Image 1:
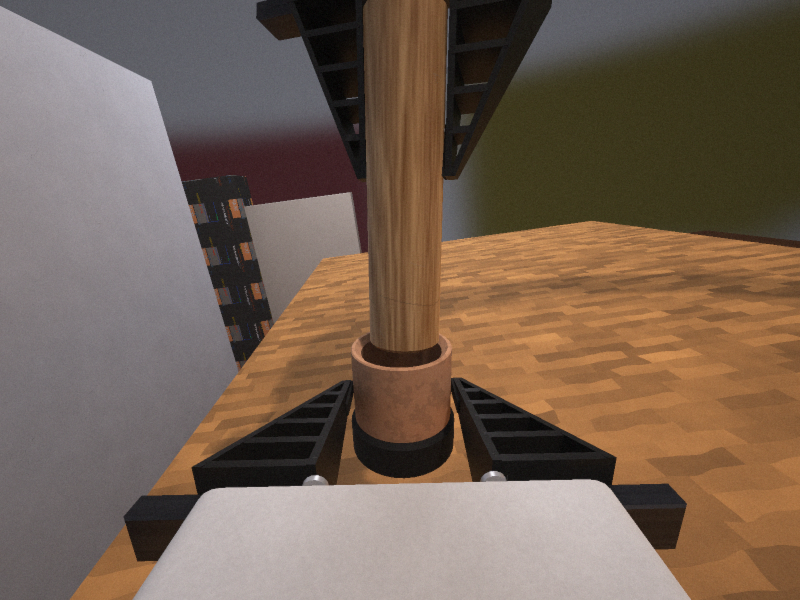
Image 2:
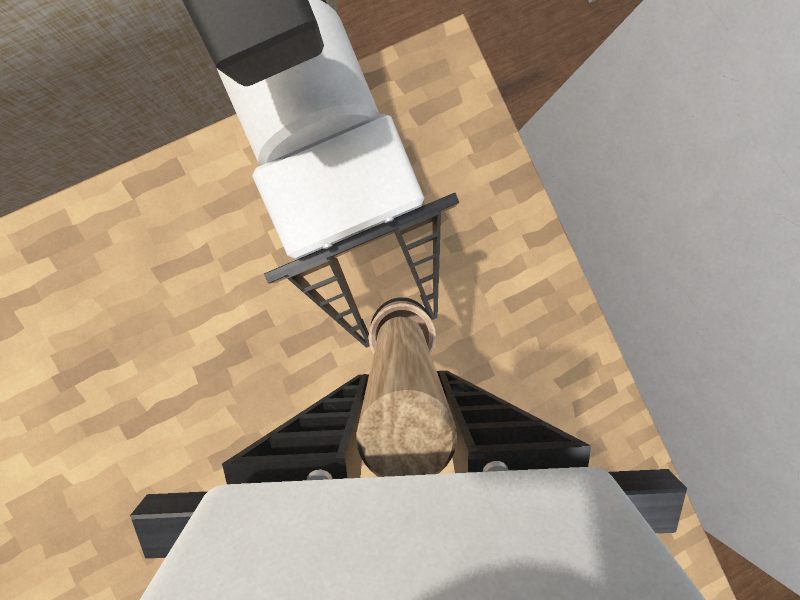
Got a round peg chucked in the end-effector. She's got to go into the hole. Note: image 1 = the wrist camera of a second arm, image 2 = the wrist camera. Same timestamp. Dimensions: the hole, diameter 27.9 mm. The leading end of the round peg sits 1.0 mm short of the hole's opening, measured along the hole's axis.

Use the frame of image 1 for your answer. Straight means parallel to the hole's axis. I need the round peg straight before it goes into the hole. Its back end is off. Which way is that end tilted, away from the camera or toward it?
Away from the camera.
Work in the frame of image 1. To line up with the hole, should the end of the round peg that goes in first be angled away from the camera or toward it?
away
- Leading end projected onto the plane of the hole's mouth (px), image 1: (404, 344)
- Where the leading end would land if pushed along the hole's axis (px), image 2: (400, 338)
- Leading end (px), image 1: (404, 341)
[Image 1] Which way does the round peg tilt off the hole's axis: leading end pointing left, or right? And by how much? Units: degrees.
Left, 1.3 degrees
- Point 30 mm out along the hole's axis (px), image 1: (399, 259)
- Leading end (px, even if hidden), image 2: (400, 339)
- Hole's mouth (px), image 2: (402, 337)
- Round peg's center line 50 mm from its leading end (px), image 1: (404, 190)
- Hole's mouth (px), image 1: (401, 344)
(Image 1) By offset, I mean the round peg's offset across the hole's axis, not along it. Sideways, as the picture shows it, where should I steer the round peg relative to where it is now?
Further left
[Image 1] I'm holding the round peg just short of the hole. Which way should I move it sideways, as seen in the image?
Left.
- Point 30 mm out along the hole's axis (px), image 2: (403, 348)
